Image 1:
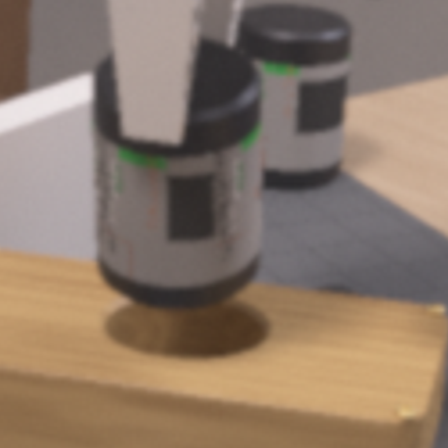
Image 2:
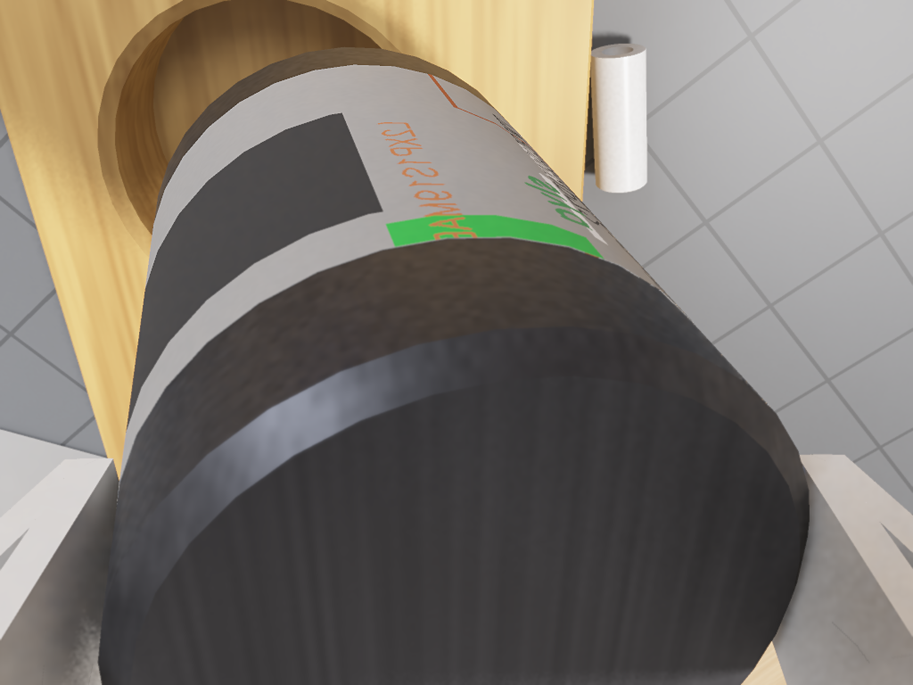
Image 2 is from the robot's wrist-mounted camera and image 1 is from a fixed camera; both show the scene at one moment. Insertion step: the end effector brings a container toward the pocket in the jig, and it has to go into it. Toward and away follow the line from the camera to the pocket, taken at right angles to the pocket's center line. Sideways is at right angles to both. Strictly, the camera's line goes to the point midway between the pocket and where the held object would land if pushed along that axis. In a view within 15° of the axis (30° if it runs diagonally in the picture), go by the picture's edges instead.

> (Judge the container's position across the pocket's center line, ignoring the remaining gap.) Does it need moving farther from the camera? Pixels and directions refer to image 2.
Yes.

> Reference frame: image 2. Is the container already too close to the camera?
Yes

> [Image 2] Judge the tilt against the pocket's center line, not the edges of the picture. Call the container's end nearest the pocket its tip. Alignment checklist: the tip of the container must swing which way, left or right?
right

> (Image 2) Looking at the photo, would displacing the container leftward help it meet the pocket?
Yes

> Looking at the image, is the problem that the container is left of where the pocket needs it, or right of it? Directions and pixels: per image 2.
It's right of it.

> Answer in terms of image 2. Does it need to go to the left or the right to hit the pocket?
left
